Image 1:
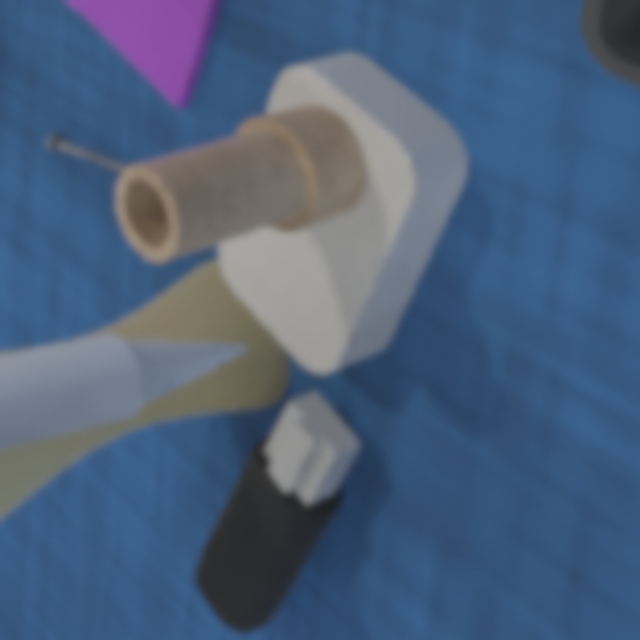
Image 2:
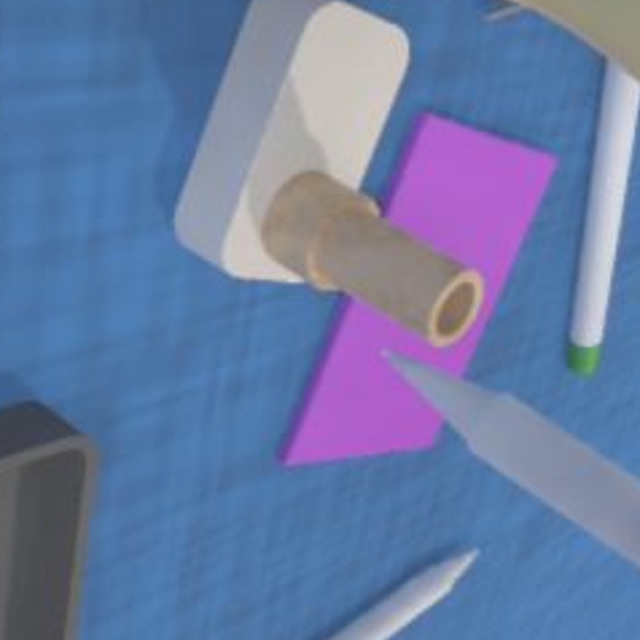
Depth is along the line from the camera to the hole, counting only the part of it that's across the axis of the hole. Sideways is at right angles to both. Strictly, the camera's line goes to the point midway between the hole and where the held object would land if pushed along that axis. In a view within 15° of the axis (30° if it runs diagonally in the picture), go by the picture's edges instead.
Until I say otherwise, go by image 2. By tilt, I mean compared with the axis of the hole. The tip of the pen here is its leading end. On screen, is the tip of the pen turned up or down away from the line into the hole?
up

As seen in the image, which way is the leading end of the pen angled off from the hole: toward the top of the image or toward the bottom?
top

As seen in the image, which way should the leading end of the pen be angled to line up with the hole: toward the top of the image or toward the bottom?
bottom

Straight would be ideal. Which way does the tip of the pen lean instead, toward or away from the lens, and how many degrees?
Toward the lens, 6°

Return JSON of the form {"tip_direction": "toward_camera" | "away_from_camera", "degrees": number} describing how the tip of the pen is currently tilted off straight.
{"tip_direction": "toward_camera", "degrees": 6}

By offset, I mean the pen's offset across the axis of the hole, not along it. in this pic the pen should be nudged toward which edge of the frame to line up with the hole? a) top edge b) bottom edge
a

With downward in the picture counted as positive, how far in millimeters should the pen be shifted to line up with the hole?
-12 mm

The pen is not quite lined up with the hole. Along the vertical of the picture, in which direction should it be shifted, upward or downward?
Upward

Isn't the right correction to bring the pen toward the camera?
No

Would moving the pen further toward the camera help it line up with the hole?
No
